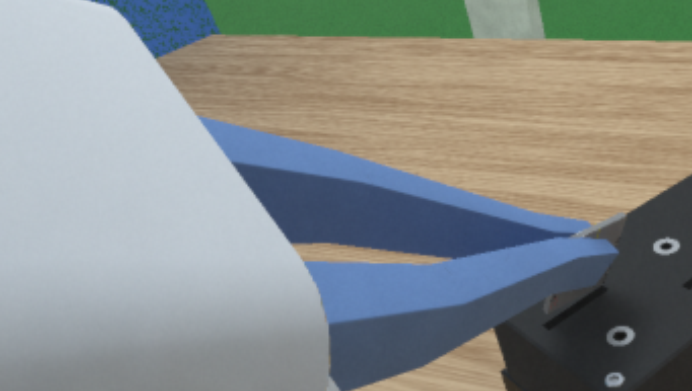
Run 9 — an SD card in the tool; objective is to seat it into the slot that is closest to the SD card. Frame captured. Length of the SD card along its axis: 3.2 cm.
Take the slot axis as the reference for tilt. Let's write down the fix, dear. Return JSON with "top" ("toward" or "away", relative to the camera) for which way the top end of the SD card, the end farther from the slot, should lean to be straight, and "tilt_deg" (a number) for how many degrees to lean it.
{"top": "away", "tilt_deg": 15.0}
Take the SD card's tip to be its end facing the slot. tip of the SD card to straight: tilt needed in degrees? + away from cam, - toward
-15.0°
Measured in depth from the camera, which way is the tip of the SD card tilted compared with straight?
Away from the camera
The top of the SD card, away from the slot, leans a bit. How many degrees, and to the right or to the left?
17.6° to the right
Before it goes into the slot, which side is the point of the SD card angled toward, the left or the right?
It's angled toward the left.
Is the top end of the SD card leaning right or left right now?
Right
